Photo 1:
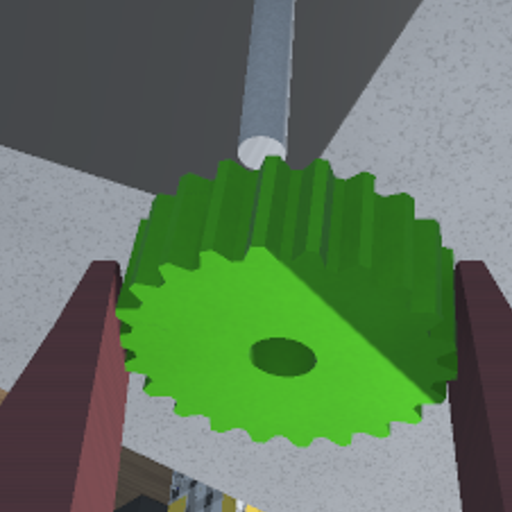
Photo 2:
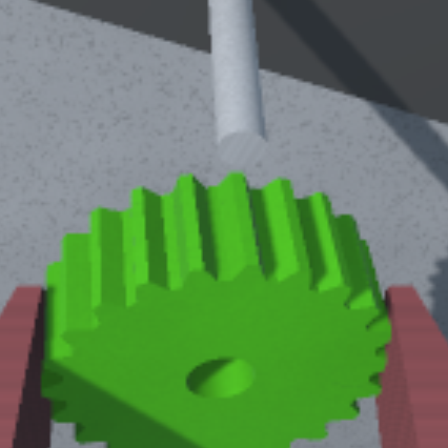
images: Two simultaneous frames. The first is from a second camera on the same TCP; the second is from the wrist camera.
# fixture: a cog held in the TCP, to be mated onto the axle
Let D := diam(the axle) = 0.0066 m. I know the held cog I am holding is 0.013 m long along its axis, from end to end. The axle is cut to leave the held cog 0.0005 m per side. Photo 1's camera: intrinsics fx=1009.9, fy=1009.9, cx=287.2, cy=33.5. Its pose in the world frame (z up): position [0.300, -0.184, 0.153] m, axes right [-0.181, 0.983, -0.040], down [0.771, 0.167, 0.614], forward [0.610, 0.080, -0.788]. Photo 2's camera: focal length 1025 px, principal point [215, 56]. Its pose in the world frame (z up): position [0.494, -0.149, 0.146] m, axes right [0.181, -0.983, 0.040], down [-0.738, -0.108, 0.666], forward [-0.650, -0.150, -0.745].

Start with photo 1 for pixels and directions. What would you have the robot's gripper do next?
Swing the cog's back end 4° right, pivoting on its leading end. Shift the cog 5 mm left and 2 mm away from the camera. Then slide it straight on.
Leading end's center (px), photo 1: [293, 266]
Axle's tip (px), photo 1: [261, 153]
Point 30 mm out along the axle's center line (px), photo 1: [245, 340]
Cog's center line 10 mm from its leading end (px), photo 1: [284, 337]
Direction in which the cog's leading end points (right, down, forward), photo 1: [0.11, -0.63, 0.77]
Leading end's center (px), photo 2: [209, 284]
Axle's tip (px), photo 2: [242, 148]
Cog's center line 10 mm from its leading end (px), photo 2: [218, 358]
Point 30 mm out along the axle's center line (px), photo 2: [258, 348]
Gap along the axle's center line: 20 mm
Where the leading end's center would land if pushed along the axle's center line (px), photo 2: [203, 157]
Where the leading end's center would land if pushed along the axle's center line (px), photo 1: [299, 147]
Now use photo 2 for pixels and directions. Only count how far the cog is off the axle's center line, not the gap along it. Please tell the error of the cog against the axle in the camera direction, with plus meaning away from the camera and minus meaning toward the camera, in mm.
+1 mm
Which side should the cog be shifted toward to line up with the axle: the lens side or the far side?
the lens side
